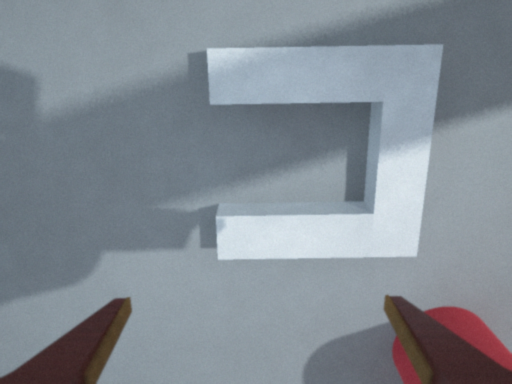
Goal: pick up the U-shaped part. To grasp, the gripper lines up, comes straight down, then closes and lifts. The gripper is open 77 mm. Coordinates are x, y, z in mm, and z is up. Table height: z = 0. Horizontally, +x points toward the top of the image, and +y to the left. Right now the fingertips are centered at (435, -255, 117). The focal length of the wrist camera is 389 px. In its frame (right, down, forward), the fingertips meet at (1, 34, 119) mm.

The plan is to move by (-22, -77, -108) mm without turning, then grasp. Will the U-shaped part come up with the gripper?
No.

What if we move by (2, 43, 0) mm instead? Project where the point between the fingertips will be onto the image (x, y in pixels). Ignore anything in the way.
(115, 297)

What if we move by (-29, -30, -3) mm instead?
(348, 371)

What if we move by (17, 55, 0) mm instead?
(67, 253)

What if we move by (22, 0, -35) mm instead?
(257, 197)

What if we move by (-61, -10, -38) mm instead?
(280, 370)

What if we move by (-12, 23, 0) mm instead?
(185, 335)

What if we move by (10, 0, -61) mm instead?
(256, 203)
